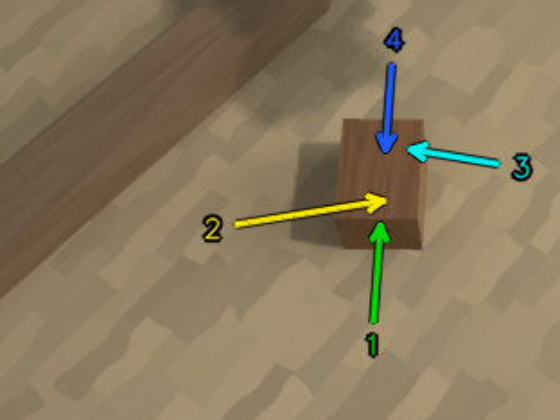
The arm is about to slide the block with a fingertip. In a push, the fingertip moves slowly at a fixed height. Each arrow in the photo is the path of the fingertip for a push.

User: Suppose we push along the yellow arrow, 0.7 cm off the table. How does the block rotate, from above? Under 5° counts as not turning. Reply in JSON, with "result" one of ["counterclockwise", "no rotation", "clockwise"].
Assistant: {"result": "counterclockwise"}
